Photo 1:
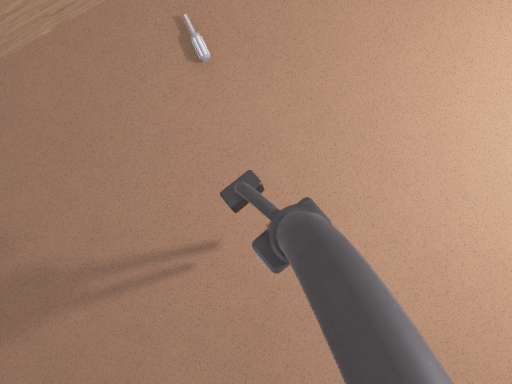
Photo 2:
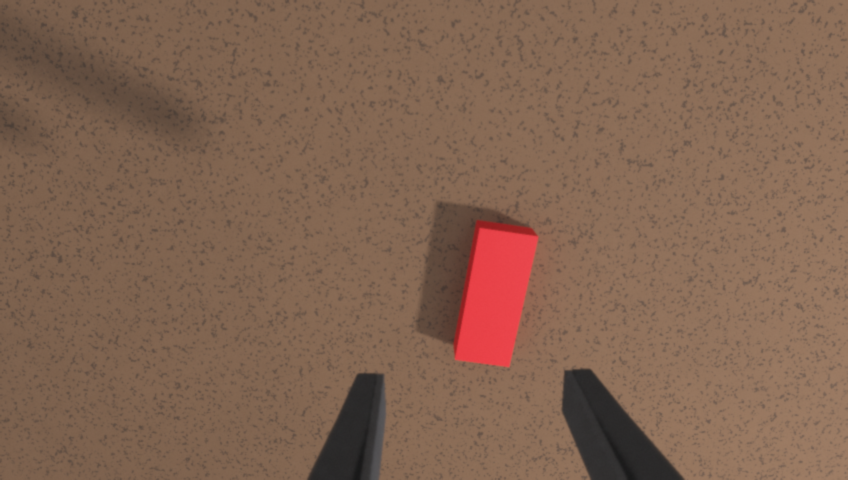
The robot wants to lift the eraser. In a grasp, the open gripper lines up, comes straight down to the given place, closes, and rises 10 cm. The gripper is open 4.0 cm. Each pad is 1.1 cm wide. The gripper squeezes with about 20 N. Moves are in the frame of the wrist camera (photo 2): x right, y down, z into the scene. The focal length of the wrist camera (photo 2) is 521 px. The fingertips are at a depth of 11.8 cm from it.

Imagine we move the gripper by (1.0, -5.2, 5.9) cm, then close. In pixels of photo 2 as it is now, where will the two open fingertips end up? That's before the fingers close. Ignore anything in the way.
(427, 189) and (545, 187)

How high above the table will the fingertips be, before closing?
0.5 cm

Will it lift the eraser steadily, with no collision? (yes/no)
no

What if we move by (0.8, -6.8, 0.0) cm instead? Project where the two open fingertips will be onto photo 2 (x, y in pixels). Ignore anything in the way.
(421, 95) and (598, 91)

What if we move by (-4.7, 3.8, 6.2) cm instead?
(262, 450) and (378, 448)
